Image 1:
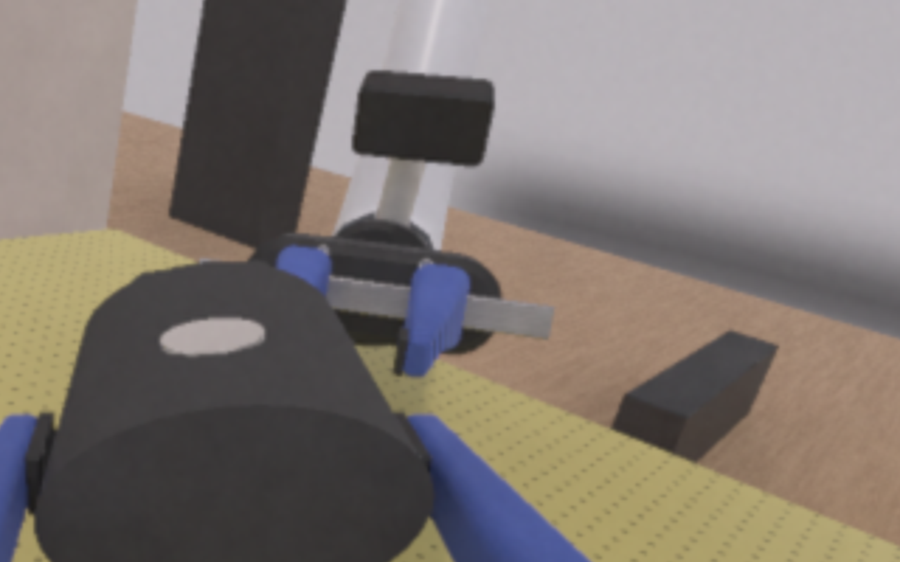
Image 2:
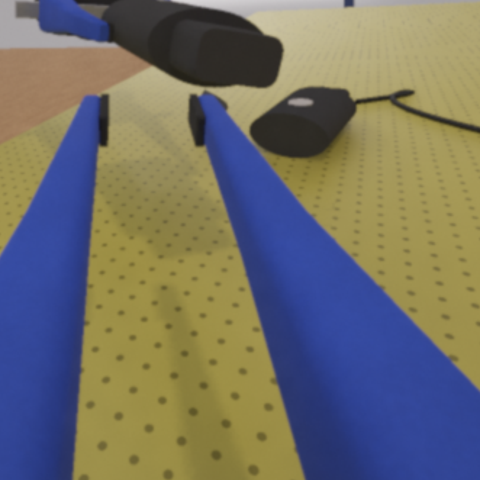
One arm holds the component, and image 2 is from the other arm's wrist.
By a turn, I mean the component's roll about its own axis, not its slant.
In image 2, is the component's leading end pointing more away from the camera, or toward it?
toward
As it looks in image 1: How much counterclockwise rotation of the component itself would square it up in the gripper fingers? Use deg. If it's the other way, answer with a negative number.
-6.0
